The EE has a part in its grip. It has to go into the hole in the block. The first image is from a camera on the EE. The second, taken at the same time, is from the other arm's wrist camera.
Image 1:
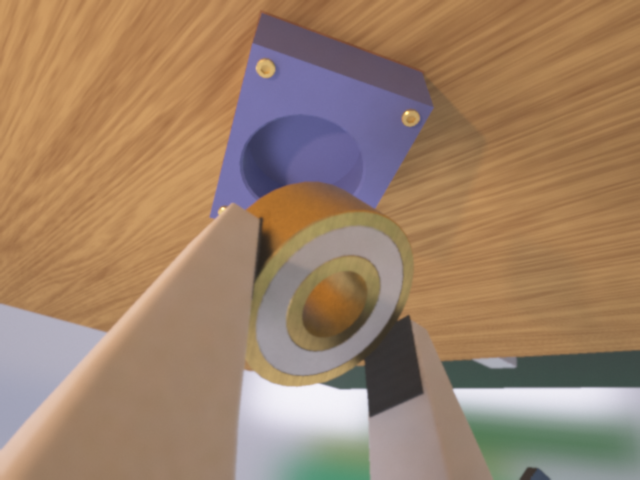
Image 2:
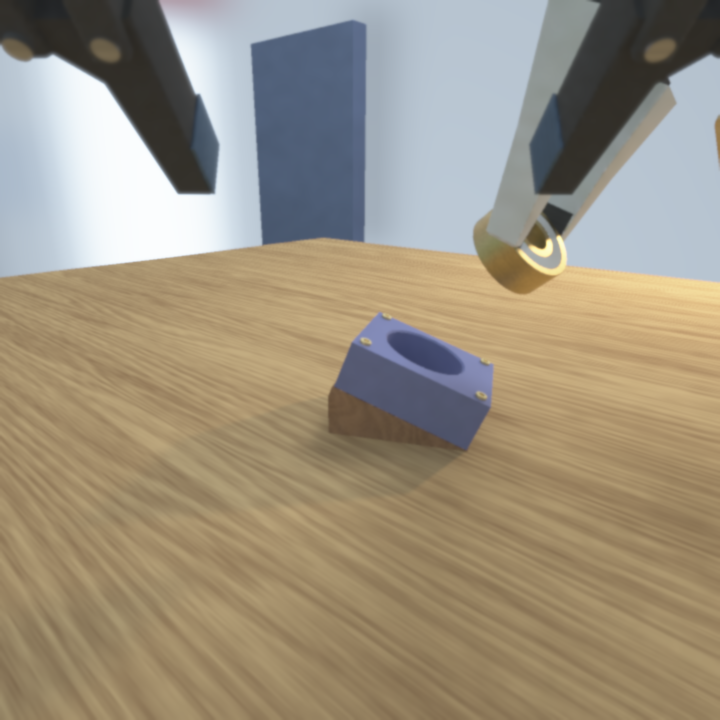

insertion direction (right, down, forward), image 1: [0.01, -0.70, 0.72]
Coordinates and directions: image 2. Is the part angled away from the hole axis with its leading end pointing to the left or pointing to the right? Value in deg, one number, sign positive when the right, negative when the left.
-23.6
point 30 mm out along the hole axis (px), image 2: (449, 300)
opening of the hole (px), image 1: (302, 171)
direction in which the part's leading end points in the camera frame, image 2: [-0.53, 0.39, 0.75]
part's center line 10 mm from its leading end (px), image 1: (318, 287)
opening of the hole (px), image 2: (425, 351)
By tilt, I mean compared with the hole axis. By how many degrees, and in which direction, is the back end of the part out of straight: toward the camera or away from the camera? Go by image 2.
26.0°, toward the camera
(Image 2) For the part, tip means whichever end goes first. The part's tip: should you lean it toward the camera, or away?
toward
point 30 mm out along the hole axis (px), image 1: (298, 228)
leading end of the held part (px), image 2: (506, 255)
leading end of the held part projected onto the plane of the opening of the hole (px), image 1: (306, 133)
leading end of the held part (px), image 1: (297, 267)
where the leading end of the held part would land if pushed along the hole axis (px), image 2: (452, 361)
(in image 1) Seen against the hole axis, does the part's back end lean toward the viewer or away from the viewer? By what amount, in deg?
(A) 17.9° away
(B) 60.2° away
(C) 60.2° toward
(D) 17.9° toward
D
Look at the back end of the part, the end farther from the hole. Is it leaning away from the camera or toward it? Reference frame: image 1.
Toward it
